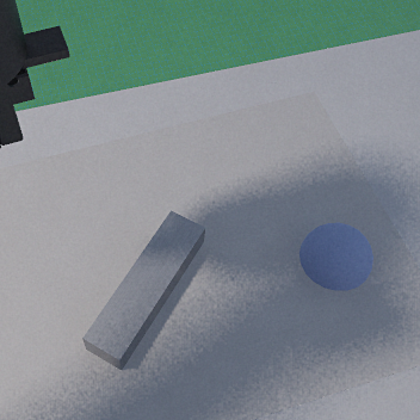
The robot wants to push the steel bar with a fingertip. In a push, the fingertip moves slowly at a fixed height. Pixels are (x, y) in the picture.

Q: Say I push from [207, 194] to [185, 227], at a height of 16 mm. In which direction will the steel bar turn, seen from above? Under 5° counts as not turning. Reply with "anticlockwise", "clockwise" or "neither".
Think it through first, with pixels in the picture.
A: In the picture, it goes mostly down.
The center of mass is at [147, 286].
The push's line passes through the center of mass.
Pushing down, through the center of mass, slides it with almost no turn.
Answer: neither
